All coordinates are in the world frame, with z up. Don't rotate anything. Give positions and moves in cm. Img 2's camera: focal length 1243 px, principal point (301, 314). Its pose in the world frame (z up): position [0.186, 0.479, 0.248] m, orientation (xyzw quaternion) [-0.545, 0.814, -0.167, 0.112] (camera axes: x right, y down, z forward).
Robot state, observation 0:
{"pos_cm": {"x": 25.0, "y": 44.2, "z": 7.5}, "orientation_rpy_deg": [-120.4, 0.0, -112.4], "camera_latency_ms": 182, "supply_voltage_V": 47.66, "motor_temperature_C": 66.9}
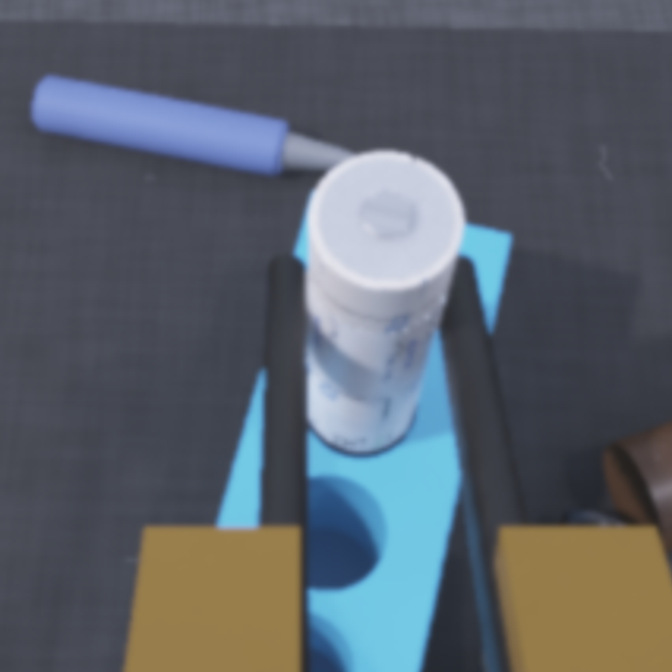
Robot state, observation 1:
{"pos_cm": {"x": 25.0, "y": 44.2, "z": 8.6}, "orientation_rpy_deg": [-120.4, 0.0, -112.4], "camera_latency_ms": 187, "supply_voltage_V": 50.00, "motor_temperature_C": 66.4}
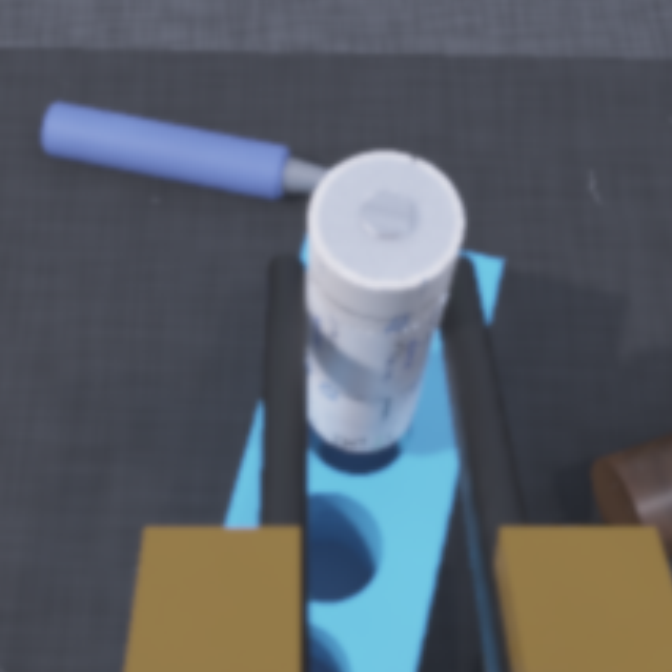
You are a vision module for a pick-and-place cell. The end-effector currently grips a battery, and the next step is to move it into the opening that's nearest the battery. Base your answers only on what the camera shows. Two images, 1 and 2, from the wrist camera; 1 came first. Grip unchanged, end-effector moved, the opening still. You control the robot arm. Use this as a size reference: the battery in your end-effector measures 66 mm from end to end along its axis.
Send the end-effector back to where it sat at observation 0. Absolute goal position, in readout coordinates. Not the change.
{"x": 25.0, "y": 44.2, "z": 7.5}
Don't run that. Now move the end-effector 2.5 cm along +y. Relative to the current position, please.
{"x": 0.0, "y": 2.5, "z": 0.0}
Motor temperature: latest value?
66.4 C
